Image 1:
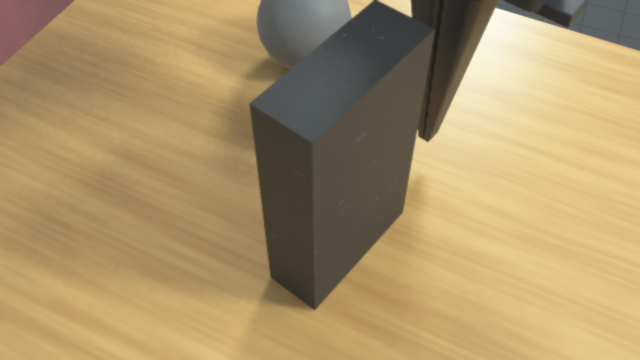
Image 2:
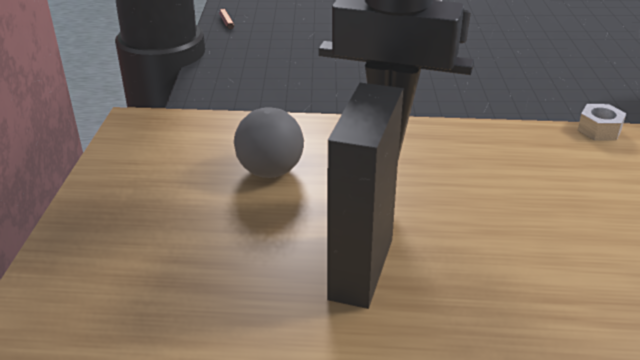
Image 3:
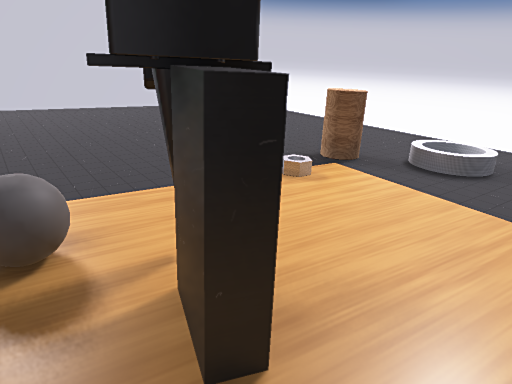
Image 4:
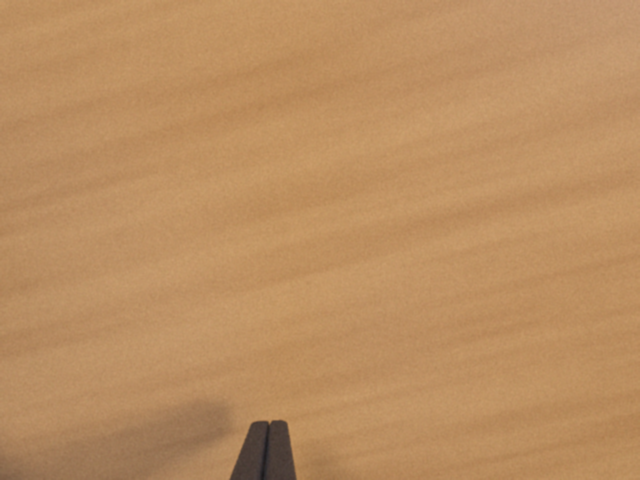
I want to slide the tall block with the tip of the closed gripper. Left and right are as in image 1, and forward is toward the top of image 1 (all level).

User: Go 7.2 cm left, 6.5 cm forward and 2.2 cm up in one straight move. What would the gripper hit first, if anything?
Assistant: The ball
